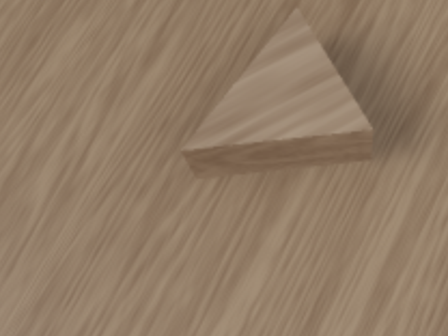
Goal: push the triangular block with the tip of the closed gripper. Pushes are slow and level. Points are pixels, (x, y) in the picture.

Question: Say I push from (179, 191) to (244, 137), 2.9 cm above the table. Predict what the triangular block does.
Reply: It slides, and turns clockwise by about 10° (seen from above).
